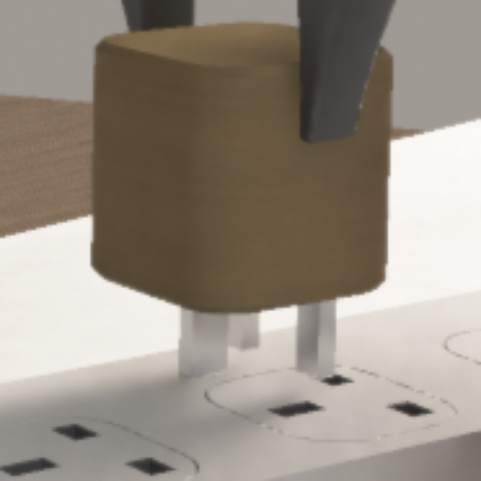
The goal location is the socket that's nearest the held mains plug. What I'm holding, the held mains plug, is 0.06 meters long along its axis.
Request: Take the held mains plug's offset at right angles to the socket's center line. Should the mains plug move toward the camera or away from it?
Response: toward

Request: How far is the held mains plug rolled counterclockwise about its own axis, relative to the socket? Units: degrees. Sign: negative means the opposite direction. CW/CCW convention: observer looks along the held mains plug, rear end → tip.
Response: 0

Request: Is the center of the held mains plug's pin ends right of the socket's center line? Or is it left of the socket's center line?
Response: Left

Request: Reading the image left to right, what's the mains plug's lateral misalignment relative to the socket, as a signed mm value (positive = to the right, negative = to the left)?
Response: -16.8 mm

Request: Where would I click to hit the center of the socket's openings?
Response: [329, 402]

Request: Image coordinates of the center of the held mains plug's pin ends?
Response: [235, 368]

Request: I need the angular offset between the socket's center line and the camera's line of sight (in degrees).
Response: 73°

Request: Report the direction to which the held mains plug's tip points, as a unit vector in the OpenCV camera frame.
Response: [-0.01, 0.99, 0.14]

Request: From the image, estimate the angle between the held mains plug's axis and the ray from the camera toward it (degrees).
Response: 74°

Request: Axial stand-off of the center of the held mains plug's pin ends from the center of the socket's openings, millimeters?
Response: 3.3 mm

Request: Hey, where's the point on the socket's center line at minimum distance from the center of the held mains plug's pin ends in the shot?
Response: [329, 384]

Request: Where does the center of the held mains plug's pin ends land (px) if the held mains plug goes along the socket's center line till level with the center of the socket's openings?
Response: [235, 386]
